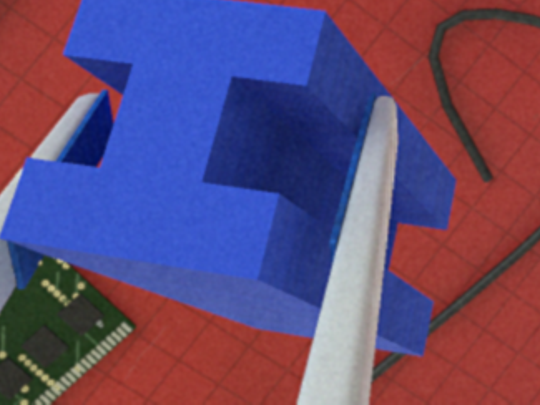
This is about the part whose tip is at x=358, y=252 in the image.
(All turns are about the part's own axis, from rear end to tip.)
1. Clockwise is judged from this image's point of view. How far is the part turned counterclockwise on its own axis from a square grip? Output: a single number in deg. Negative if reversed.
-8.5
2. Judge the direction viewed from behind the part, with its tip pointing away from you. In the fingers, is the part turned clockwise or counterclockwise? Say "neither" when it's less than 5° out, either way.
clockwise
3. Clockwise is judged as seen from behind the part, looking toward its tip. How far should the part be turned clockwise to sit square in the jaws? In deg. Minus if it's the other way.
-8.5
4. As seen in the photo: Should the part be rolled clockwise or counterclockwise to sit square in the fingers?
counterclockwise
